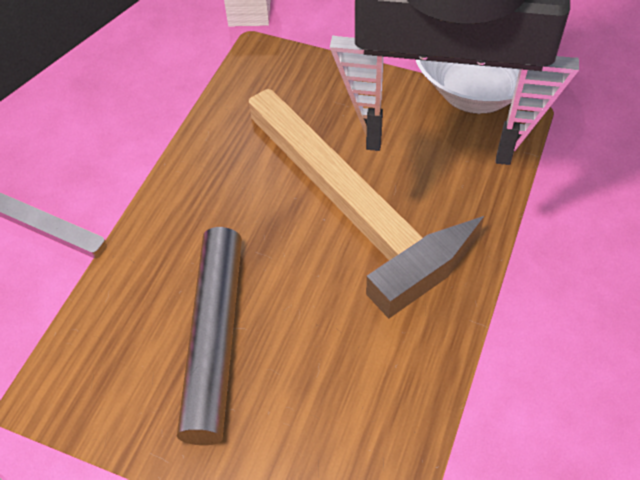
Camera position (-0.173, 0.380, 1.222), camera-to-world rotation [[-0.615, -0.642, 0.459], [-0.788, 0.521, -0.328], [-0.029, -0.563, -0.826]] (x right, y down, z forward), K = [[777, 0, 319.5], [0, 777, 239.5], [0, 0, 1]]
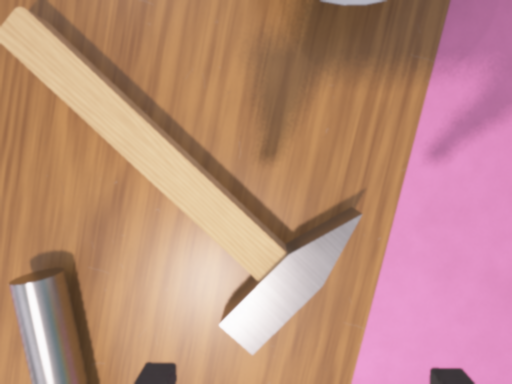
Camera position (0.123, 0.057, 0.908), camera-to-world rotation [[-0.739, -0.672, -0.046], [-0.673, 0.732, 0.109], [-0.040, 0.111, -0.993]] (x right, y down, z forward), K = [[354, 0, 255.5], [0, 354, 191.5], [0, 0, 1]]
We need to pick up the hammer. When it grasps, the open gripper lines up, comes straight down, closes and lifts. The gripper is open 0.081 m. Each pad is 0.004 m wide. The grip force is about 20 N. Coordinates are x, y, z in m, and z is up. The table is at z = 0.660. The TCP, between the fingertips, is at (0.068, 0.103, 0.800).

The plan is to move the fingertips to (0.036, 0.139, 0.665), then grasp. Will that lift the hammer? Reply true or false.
false

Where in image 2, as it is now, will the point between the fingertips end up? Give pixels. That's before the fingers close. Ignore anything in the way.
(282, 320)

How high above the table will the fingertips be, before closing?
0.005 m

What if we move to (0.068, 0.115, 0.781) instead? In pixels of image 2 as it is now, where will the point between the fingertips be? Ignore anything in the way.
(273, 366)

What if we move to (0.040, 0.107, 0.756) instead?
(331, 360)

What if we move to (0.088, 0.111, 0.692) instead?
(252, 254)

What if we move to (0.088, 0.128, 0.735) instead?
(226, 303)
